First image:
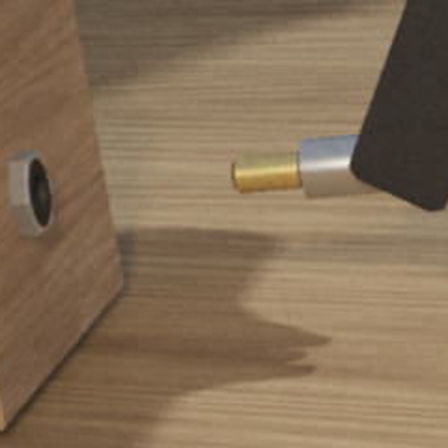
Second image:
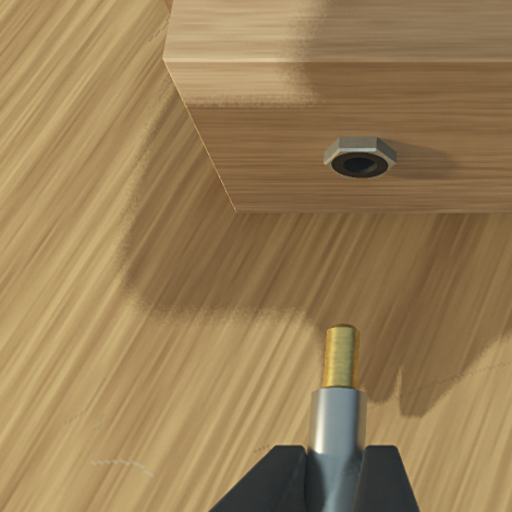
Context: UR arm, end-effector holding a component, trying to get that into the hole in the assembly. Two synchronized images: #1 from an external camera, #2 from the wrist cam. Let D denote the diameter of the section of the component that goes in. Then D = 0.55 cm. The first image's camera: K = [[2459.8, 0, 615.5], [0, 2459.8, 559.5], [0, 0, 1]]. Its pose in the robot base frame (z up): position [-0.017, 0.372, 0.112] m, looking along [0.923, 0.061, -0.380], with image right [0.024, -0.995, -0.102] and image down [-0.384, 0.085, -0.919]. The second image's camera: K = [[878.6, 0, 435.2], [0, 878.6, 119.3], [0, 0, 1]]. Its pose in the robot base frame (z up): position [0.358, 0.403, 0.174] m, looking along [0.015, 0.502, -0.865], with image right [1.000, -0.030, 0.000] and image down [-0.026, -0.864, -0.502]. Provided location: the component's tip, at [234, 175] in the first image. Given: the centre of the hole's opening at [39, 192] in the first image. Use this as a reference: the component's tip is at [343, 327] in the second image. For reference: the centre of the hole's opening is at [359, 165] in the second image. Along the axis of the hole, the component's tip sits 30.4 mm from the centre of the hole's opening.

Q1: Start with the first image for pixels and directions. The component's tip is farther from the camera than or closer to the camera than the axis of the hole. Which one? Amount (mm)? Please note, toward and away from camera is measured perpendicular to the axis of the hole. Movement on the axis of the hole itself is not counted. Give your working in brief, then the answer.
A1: The first image: tip at [234, 175], hole at [39, 192]
The second image: tip at [343, 327], hole at [359, 165]
Let g be the gap along the axis, d the offset away from the first image's camera, and s the offset downward in the first image
s ≈ 0.1 mm
In the first image it looks 28.6 mm out along the axis: 0.95 g + 0.3 d = 28.6
In the second image it looks -1.4 mm across the axis (right is positive): 0.99 d - 0.13 s = -1.4
Solving: g = 30.5 mm, d = -1.4 mm
So: Closer, 1.4 mm
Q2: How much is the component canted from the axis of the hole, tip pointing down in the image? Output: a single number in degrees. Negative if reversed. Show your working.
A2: Tip at [234, 175]
10 mm back along its center line: [299, 170]
If it were straight, that would be at [299, 170]
The difference has a component of 0.1 px down in the image
At about 6.78 px/mm, that's 0.1 / 6.78 = 0.0 mm
Its tail end leans asin(0.0 / 10) = 0° that way
So: 0
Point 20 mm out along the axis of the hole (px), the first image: [168, 181]
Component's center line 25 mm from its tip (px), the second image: [333, 488]
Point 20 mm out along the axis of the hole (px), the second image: [354, 268]
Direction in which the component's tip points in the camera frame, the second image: [0.01, -0.86, 0.50]
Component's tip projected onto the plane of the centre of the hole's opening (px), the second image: [352, 164]
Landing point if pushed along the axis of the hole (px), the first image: [37, 193]
